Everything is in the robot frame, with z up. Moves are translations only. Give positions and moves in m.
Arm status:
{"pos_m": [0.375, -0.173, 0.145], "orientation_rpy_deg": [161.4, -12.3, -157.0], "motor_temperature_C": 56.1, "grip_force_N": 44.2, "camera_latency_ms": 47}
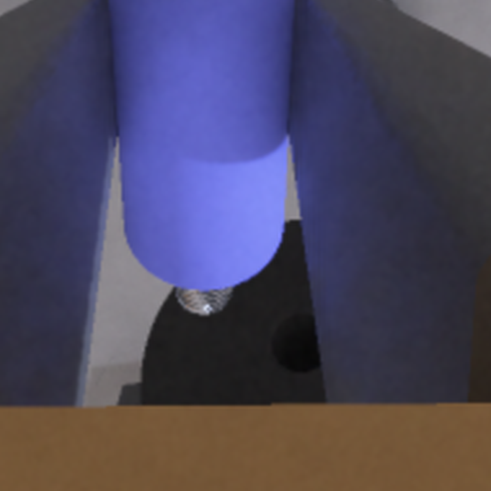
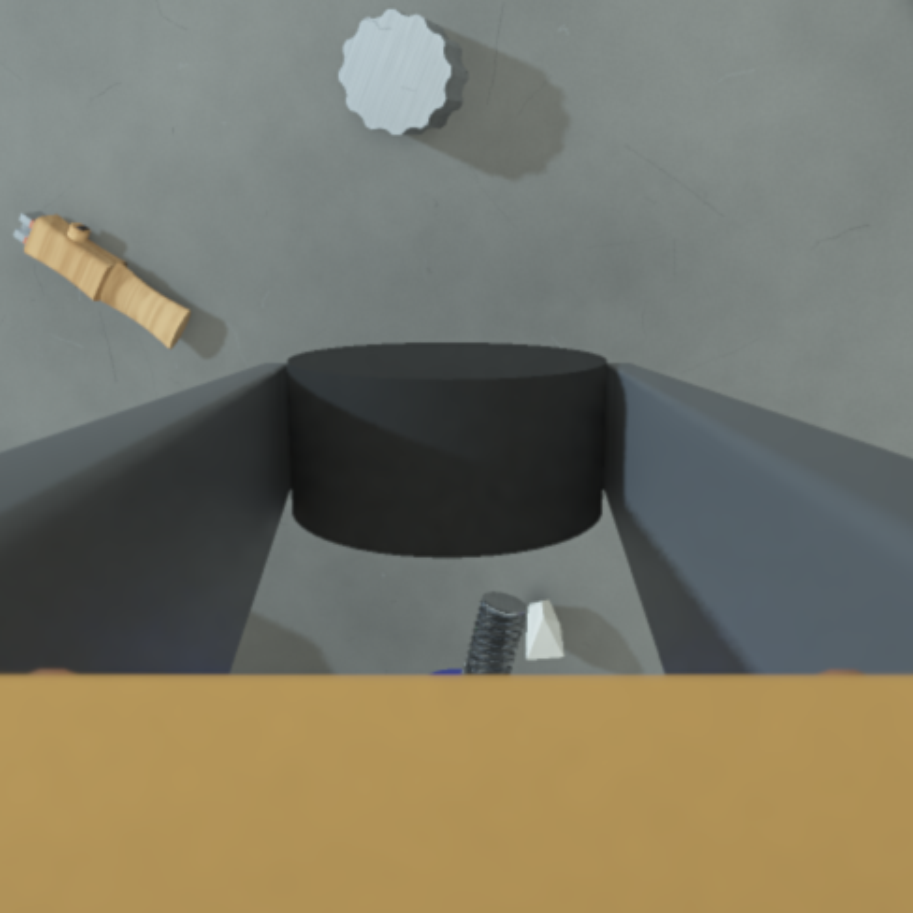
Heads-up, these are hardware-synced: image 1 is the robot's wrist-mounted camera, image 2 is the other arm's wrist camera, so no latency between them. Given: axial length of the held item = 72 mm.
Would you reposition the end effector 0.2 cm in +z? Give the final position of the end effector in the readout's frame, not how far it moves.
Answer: [0.375, -0.173, 0.147]
